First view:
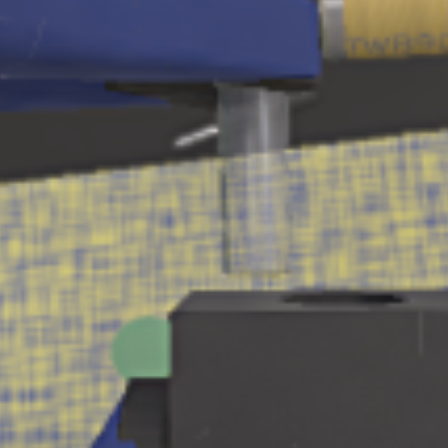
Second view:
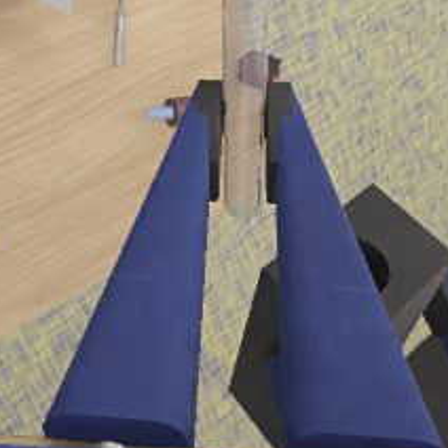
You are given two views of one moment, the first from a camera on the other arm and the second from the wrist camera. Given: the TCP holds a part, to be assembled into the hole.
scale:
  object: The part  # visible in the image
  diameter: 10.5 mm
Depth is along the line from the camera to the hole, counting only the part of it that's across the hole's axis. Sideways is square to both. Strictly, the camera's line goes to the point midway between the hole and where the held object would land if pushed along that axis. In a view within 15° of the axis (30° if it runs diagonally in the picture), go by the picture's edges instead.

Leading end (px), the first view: [257, 273]
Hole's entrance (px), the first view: [342, 299]
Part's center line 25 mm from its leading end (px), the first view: [251, 111]
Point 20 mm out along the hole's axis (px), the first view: [342, 142]
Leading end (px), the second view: [242, 203]
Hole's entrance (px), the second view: [357, 265]
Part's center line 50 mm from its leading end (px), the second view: [244, 62]
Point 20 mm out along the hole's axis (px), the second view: [377, 221]
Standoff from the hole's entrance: 0.9 mm
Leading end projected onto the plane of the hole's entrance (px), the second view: [241, 205]
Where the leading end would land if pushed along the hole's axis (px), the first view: [257, 279]
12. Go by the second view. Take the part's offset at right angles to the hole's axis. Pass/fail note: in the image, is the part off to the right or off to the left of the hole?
Off to the left
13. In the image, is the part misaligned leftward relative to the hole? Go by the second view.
Yes
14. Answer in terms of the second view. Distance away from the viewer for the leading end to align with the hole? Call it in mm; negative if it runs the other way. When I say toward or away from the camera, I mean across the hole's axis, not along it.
-4.2
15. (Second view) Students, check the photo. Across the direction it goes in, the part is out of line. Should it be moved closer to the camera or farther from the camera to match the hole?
Closer
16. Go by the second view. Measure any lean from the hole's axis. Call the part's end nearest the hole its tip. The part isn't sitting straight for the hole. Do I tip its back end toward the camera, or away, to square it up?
Toward
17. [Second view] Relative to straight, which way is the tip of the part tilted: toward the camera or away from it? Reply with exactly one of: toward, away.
toward
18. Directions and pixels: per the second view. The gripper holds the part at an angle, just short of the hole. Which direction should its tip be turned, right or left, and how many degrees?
Left, 7.8 degrees
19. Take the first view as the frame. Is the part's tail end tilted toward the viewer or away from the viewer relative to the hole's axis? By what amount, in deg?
Away, 7.8°
